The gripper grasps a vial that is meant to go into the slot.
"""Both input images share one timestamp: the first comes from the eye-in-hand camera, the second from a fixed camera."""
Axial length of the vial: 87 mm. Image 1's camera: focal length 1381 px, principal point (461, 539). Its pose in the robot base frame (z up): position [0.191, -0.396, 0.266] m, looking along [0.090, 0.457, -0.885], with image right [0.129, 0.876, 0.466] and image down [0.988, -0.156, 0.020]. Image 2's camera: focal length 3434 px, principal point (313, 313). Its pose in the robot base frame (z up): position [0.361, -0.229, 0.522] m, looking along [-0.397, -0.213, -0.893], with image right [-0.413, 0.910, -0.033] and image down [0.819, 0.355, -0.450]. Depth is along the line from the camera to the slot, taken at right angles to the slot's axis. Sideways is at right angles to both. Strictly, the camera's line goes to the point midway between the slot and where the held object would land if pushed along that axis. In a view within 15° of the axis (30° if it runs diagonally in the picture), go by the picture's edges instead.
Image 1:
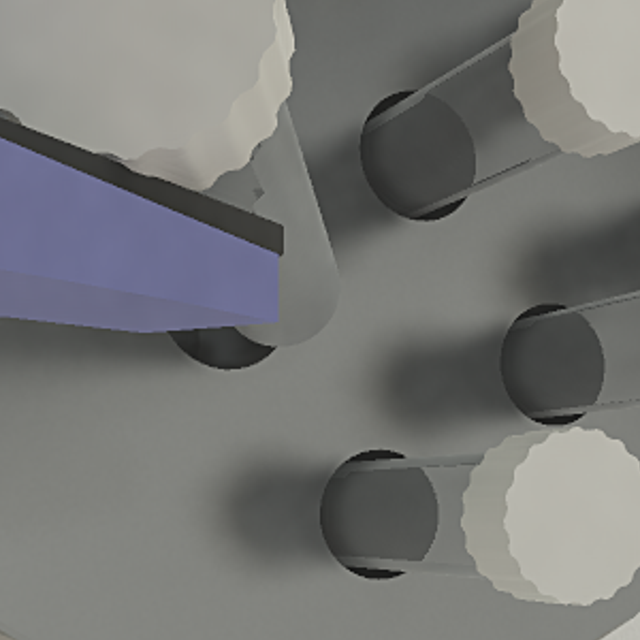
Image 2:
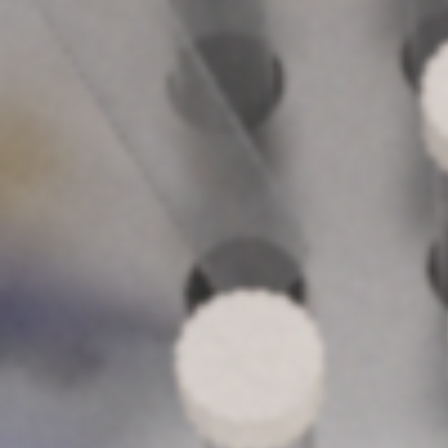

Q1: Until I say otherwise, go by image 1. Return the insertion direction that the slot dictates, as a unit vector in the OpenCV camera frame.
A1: [-0.47, -0.02, 0.88]
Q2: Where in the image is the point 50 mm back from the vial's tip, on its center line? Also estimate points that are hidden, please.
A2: (216, 175)
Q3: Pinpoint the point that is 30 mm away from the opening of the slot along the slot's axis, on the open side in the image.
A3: (317, 261)
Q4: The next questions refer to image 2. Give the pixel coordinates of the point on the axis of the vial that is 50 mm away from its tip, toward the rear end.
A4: (104, 11)
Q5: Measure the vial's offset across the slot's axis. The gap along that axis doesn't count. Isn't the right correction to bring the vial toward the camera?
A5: No
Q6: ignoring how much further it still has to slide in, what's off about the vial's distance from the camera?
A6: it's too close
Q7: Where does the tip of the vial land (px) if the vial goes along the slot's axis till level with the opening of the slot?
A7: (266, 300)
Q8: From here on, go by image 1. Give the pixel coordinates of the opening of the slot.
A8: (226, 300)
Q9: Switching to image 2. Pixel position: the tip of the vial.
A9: (263, 266)
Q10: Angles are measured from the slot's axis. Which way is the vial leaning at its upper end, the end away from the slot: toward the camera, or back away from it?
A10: Back away from it
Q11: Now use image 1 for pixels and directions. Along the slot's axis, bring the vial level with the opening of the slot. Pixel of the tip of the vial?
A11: (251, 299)
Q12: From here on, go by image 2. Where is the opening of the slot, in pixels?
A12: (245, 291)
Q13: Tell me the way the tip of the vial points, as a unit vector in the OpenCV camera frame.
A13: [0.39, 0.63, 0.68]
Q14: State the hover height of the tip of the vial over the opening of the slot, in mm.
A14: 10 mm
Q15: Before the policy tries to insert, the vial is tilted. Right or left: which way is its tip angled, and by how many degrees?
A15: Right, 19.3 degrees
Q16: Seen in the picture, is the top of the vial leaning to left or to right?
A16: left
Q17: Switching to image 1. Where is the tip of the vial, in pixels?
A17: (280, 287)
